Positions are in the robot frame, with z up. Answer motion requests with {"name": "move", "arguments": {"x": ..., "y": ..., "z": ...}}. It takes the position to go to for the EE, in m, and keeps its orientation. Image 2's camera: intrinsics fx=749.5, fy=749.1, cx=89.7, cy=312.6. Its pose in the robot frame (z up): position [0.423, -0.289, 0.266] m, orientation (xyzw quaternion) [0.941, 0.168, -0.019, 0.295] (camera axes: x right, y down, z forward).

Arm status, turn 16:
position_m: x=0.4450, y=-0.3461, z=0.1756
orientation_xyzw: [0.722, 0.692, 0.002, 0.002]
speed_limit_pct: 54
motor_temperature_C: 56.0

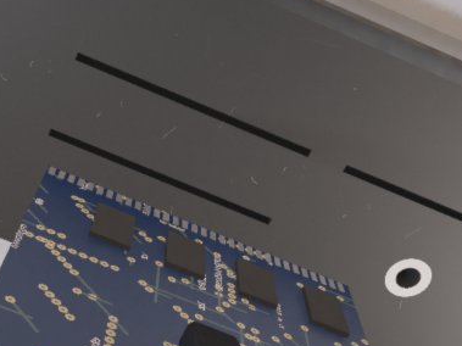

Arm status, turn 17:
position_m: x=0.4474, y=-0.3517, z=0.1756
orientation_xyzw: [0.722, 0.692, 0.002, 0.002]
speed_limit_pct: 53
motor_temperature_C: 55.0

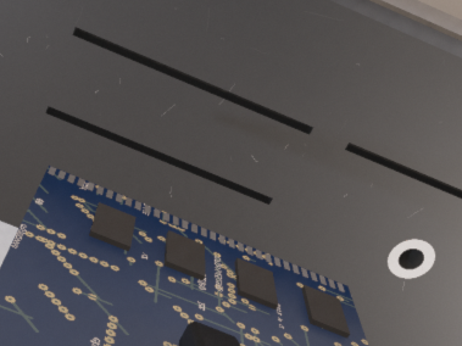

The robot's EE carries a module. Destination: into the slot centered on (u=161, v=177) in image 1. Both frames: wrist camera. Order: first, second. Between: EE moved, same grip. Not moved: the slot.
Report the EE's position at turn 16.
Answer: x=0.4450, y=-0.3461, z=0.1756
